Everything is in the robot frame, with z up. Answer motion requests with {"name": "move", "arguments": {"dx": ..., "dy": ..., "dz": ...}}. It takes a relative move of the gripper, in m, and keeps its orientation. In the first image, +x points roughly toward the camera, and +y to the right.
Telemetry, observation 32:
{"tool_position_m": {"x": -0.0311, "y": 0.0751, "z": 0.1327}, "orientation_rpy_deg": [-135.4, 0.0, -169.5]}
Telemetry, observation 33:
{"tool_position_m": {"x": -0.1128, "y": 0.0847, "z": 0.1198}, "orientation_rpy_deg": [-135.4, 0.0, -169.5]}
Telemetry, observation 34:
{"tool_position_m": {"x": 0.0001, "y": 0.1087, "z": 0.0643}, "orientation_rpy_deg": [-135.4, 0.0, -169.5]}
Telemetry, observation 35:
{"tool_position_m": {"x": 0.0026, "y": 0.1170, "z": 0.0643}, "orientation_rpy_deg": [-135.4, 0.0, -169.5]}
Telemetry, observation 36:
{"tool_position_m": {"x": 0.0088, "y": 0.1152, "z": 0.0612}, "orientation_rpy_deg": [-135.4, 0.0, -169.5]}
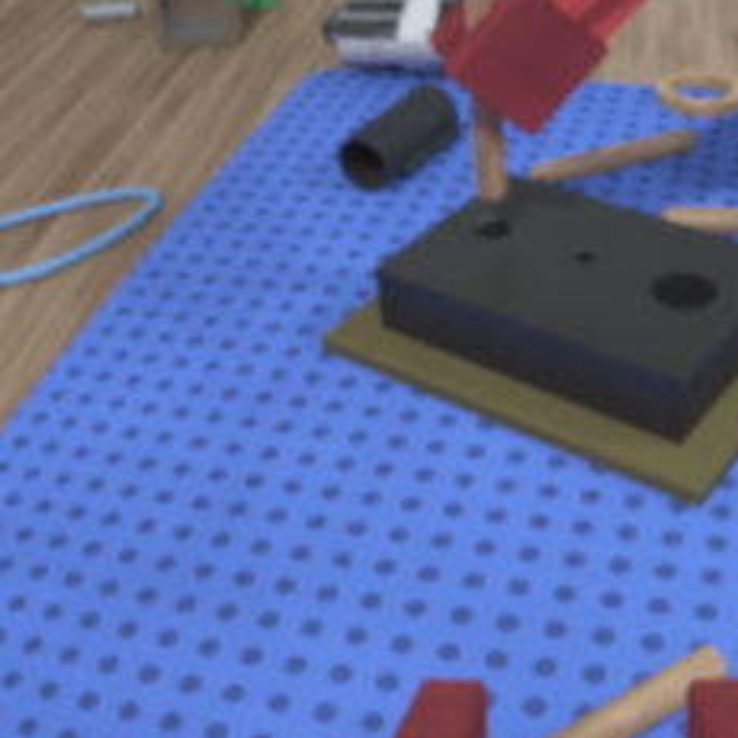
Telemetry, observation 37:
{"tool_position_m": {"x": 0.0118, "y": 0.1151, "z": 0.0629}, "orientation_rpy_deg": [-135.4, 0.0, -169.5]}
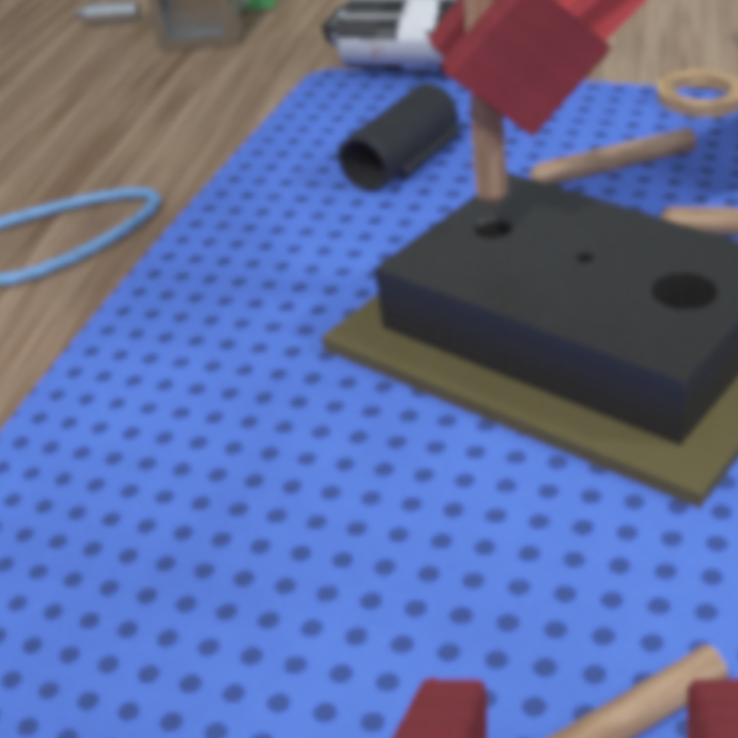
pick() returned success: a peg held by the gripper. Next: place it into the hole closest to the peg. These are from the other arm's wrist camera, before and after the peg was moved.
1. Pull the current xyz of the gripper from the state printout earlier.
{"x": 0.0118, "y": 0.1151, "z": 0.0629}
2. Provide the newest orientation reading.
[-135.4, 0.0, -169.5]
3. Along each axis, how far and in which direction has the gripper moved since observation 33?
{"x": 0.1246, "y": 0.0304, "z": -0.0569}
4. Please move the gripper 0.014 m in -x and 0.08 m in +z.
{"name": "move", "arguments": {"dx": -0.0140, "dy": 0.0000, "dz": 0.0800}}
